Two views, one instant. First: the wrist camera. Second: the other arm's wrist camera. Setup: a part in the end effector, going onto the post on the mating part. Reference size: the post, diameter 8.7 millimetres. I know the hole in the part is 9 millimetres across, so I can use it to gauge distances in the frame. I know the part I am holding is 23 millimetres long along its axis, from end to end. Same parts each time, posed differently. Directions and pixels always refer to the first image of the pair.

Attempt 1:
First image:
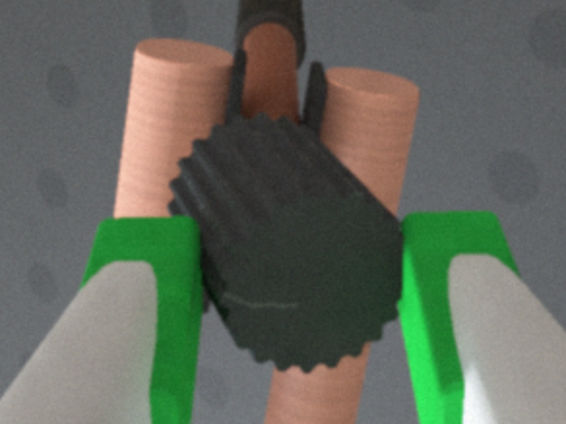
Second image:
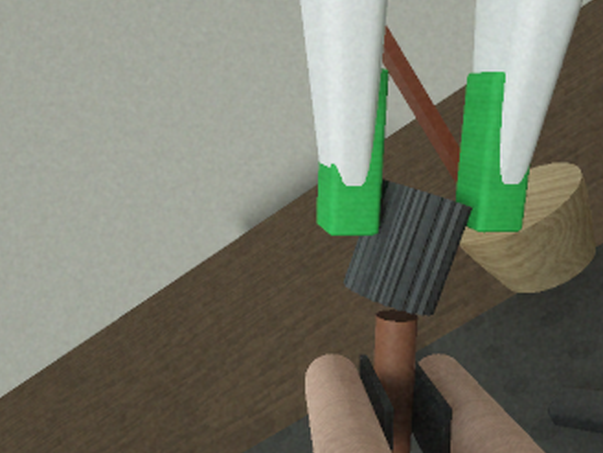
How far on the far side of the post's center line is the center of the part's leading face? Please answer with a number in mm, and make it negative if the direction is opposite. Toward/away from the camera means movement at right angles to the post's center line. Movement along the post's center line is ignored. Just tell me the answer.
-1

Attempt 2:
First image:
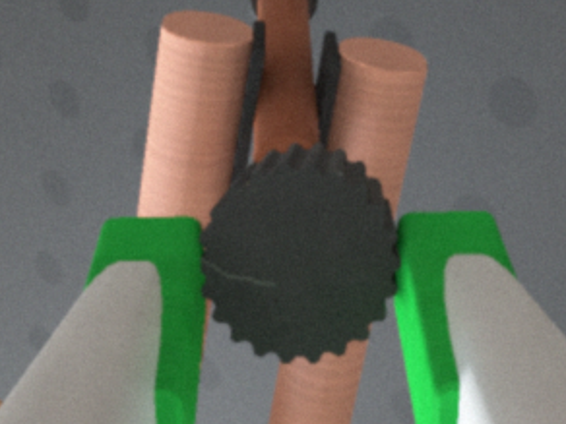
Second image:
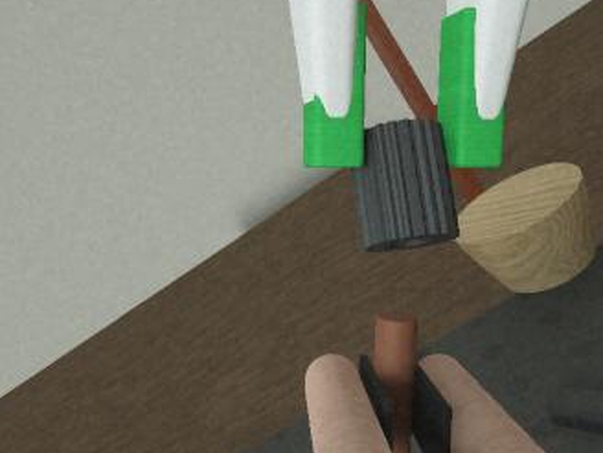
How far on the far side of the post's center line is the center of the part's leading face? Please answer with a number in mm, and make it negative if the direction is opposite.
0

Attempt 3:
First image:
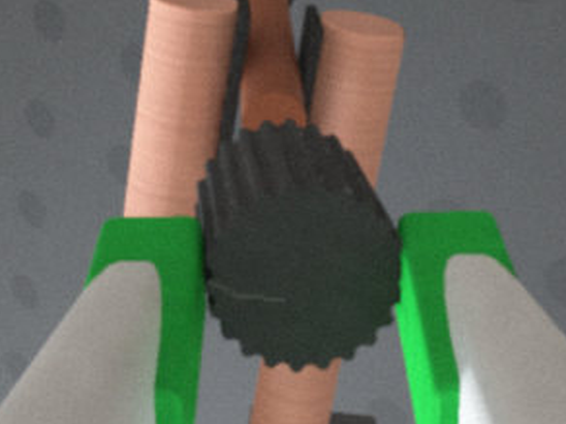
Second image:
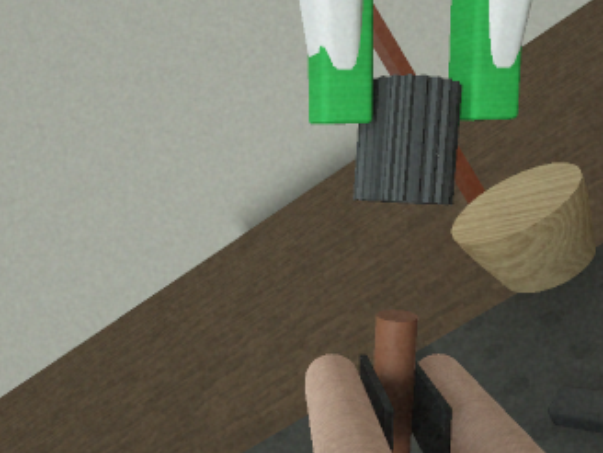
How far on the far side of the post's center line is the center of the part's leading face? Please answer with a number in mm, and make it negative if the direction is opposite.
0

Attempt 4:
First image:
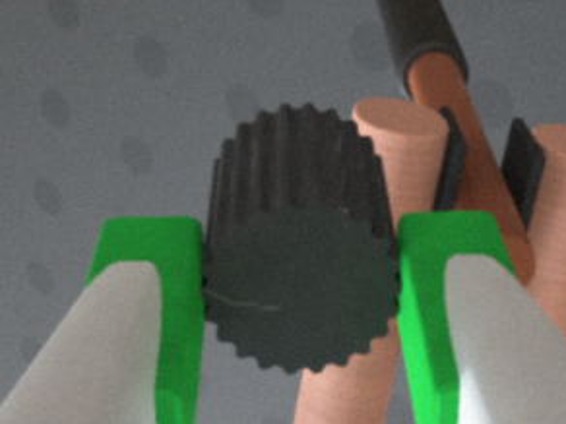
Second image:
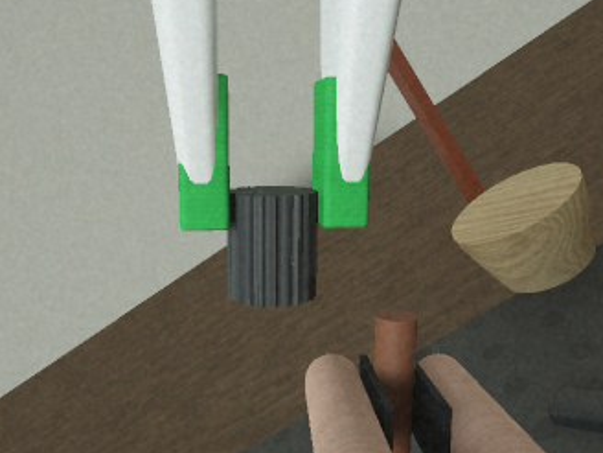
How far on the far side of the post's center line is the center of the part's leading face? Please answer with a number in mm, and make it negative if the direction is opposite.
-18
